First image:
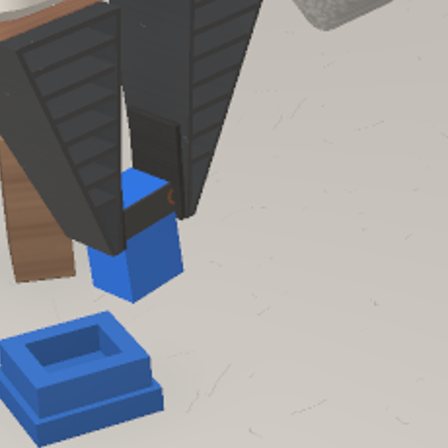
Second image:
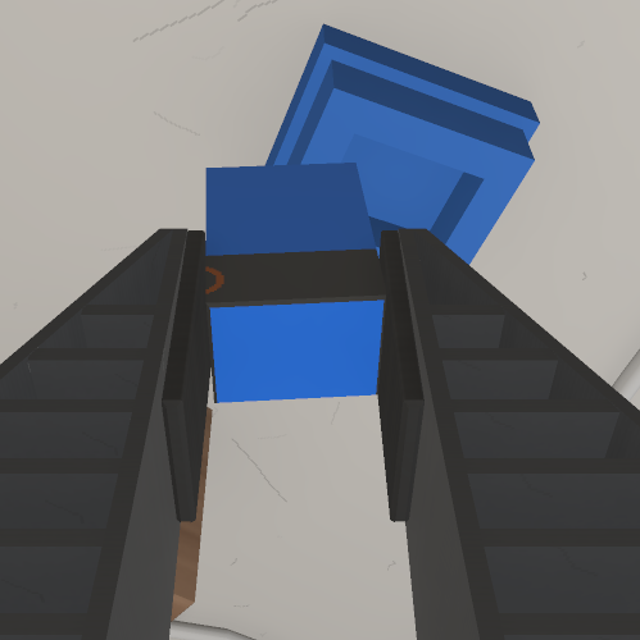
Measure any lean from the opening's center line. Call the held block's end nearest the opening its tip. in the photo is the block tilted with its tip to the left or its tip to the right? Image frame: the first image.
right
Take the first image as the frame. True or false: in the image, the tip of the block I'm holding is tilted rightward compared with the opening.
True
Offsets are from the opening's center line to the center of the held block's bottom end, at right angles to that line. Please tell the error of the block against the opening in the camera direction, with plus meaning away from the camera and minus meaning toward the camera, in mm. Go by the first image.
+4.9 mm
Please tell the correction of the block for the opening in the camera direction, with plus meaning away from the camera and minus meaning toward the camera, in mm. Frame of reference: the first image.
-4.9 mm
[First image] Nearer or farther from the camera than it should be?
farther
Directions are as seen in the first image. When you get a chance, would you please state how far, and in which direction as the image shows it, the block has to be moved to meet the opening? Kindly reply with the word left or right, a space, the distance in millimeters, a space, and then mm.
left 19.4 mm
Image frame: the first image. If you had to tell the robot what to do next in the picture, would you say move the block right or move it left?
I'd say move it left.
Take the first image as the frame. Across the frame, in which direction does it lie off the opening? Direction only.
right
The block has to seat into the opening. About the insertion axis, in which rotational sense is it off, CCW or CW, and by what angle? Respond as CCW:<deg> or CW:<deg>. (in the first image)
CCW:20.9
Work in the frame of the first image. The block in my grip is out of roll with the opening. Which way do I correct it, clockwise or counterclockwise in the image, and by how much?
Clockwise, by 20.9°.
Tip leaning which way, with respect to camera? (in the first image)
Away from the camera.
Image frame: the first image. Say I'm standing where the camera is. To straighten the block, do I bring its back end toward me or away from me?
Away
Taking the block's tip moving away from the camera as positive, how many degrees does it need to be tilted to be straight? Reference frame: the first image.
-2.0°
